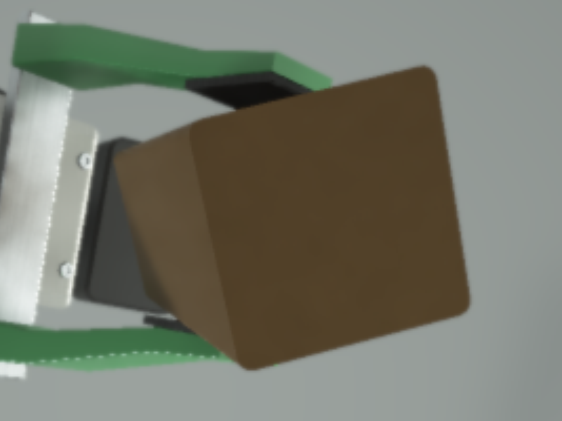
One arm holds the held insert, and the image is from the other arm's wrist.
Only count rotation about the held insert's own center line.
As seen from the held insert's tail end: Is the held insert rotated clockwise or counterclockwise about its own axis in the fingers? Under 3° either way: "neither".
clockwise
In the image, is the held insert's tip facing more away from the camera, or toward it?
toward
